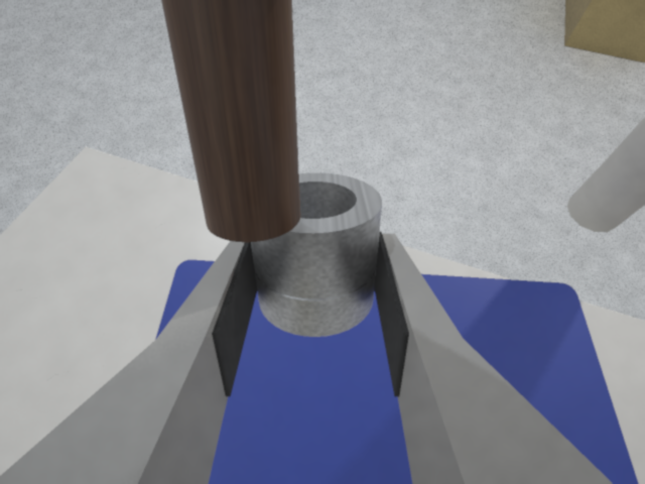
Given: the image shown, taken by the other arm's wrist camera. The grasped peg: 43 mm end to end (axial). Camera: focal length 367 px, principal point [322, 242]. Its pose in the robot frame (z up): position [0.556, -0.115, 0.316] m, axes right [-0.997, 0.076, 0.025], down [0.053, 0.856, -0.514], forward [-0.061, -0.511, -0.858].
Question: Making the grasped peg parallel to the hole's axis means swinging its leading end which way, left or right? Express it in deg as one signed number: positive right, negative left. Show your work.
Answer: Leading end at [254, 217]
20 mm back along its center line: [238, 80]
If it were straight, that would be at [237, 80]
The difference has a component of 0.5 px right
At about 7.87 px/mm, that's 0.5 / 7.87 = 0.1 mm
Its back end leans asin(0.1 / 20) = 0° that way
=> 0

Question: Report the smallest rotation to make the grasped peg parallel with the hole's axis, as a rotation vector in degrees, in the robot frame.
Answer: [0, 0, 0]

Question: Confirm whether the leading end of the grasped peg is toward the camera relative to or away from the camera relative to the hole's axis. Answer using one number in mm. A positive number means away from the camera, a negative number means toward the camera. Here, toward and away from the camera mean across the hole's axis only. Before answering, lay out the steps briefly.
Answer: Leading end at [254, 217], hole at [314, 198]
Gap along the axis ≈ 2.5 mm
Pushed straight in, it lands at [255, 230]
Its miss has a component of 28.9 px toward the camera
Scale that way ≈ 2.68 px/mm
Offset = 28.9 / 2.68 = 10.8 mm
=> -10.8

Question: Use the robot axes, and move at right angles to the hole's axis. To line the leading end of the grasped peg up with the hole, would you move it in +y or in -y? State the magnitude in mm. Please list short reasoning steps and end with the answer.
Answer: Move right ≈ 10.5 mm, along [-1.00, -0.03, -0.02]
Move away from the camera ≈ 10.8 mm, along [0.03, -0.89, -0.45]
y: 10.5 × -0.03 + 10.8 × -0.89 = -9.9 mm
=> -y, 9.9 mm

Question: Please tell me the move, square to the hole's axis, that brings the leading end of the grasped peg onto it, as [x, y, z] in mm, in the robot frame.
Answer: [-10.1, -9.9, -5.0]
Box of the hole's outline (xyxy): [271, 181, 356, 218]
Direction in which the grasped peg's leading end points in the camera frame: [0.00, 0.84, 0.54]
